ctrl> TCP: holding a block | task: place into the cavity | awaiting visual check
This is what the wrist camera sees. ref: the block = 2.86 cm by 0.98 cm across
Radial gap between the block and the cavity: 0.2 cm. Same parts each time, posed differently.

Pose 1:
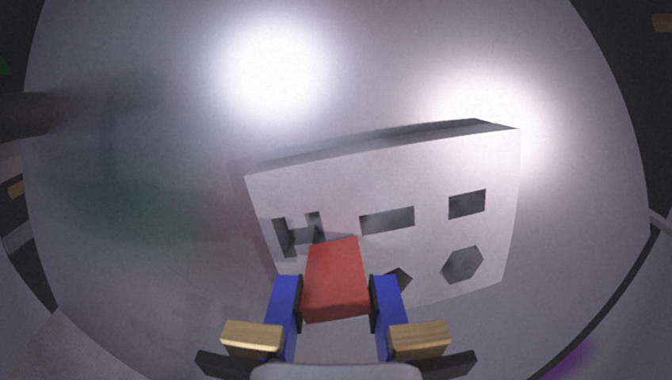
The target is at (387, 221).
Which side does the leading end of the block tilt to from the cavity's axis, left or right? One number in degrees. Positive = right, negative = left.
-1.1
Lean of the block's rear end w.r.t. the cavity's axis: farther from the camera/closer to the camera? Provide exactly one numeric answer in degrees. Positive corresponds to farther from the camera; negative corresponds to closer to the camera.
-3.8
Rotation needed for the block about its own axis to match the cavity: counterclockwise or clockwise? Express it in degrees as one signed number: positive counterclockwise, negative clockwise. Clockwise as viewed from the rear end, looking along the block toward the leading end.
-2.3
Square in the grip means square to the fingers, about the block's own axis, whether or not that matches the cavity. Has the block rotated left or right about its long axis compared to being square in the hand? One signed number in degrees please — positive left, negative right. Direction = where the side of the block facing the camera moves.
13.3
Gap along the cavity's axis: 2 mm

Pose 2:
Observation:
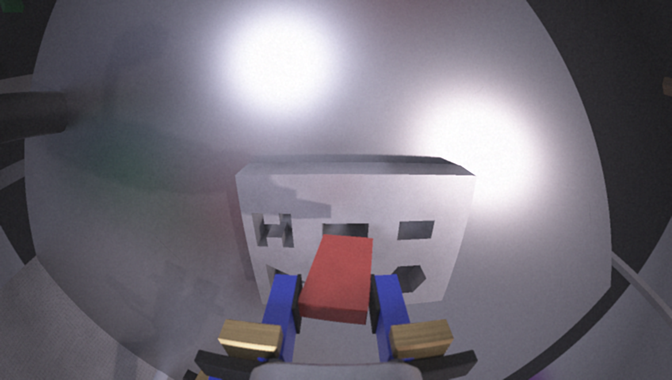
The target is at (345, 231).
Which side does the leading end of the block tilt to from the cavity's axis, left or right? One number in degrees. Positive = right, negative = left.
9.2
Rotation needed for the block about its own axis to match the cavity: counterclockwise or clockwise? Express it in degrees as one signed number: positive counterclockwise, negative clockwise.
0.0
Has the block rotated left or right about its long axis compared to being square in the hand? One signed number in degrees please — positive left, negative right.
0.0
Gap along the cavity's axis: 28 mm

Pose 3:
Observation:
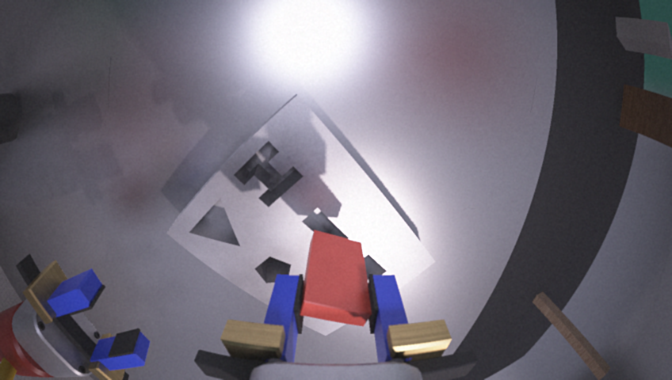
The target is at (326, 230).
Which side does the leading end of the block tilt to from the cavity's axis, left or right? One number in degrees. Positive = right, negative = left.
9.9
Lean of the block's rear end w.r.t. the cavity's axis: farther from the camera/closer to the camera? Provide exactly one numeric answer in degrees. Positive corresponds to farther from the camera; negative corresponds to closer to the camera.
-3.8
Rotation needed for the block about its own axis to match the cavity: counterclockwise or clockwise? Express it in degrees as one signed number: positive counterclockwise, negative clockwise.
-33.4
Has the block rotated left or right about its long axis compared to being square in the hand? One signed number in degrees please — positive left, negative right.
-17.2
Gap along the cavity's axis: 18 mm

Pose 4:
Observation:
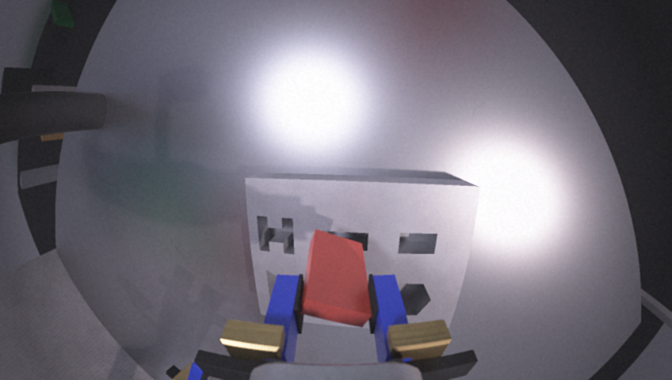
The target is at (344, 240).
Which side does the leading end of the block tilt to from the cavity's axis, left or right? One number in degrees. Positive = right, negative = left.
-10.2
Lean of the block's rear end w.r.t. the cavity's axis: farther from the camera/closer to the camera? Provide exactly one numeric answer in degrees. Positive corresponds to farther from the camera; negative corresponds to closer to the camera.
8.8
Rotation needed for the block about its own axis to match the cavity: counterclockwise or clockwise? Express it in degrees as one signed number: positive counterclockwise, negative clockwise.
20.8
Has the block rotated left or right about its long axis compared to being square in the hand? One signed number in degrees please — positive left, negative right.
-20.8
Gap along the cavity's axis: 28 mm

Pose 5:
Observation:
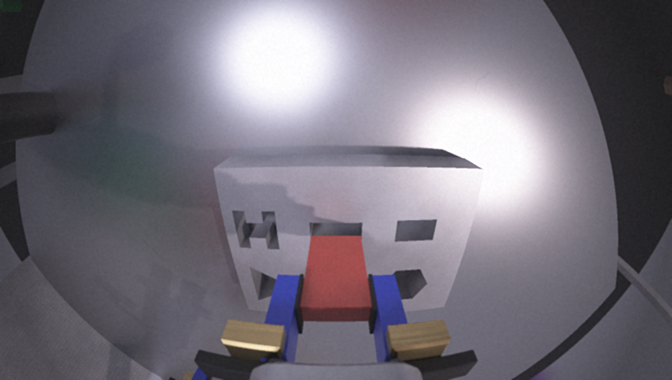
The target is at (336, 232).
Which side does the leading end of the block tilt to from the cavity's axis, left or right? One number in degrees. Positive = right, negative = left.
0.0
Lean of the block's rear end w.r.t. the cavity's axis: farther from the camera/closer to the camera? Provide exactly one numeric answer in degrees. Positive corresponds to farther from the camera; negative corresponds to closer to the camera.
0.0
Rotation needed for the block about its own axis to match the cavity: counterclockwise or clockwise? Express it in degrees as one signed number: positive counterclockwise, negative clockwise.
0.0
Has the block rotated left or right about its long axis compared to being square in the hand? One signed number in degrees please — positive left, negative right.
0.0
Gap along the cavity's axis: 11 mm

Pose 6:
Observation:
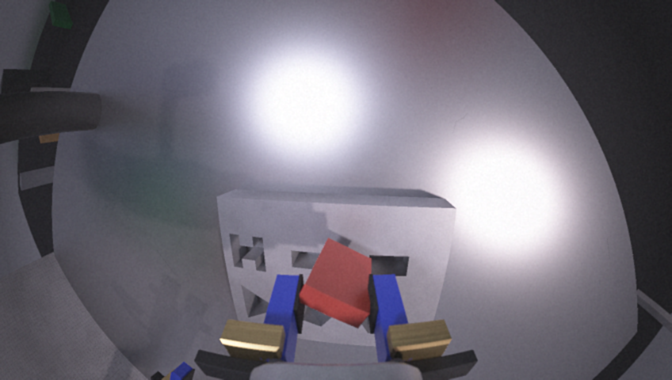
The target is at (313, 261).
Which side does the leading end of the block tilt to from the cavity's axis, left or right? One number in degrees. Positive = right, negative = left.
0.8
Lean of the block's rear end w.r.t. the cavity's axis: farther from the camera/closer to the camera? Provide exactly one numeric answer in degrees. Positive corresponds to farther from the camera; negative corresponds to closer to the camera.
-2.0
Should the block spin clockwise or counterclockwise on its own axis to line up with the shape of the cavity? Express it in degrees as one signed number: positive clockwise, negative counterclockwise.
-24.6
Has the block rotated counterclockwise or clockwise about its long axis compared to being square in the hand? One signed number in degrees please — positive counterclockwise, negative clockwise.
-25.6
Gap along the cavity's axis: 17 mm
